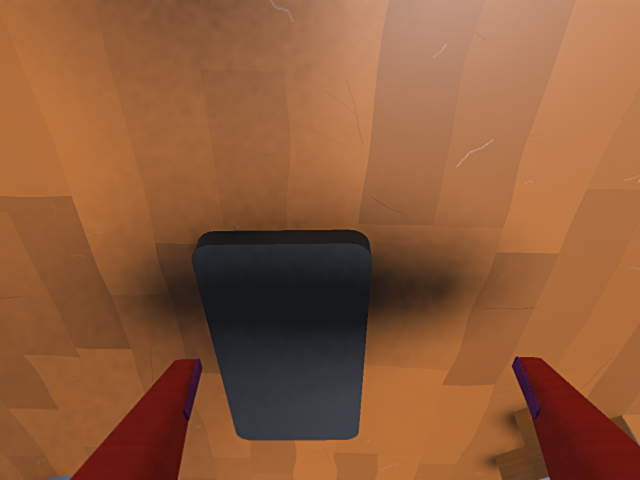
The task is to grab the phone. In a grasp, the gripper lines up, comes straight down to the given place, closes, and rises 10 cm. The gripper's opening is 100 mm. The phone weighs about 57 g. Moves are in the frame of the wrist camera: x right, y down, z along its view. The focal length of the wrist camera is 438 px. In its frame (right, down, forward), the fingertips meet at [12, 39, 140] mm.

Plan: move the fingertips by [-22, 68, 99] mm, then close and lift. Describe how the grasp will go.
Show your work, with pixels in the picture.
Open fingertips: [210, 436] and [392, 435]
Their height above the table: 5 mm
Way in: clear.
The fingers overlap it by 3 mm from their tips.
They only catch its edge, so the first finger pushes it aside.
Answer: A finger catches its edge, and pushes it aside.

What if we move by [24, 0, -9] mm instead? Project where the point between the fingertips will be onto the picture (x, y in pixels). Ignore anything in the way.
[440, 370]
